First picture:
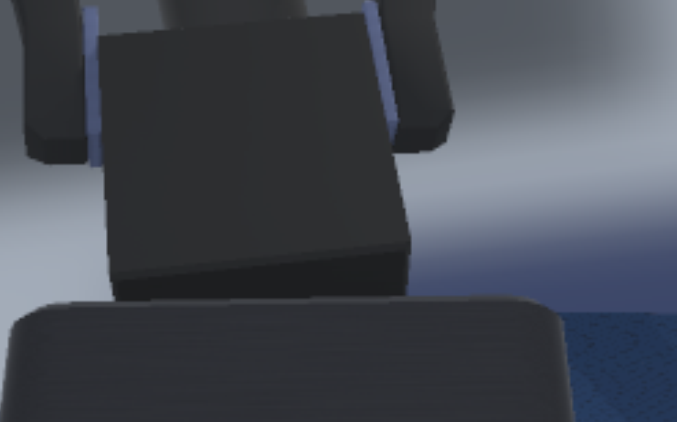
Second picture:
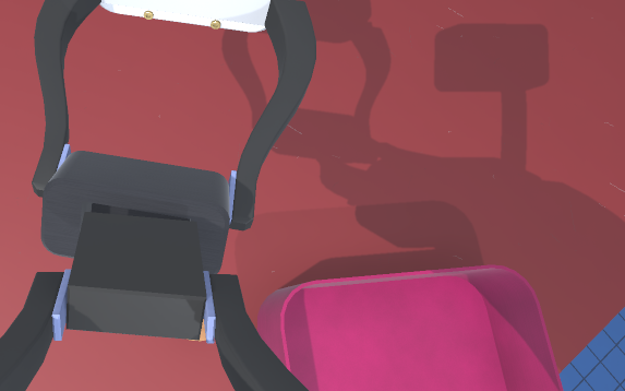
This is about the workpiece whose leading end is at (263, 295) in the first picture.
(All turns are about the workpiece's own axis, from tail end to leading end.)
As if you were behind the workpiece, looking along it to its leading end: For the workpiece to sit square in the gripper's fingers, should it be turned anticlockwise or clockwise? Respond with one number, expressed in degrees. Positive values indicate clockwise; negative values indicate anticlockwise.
-5.3
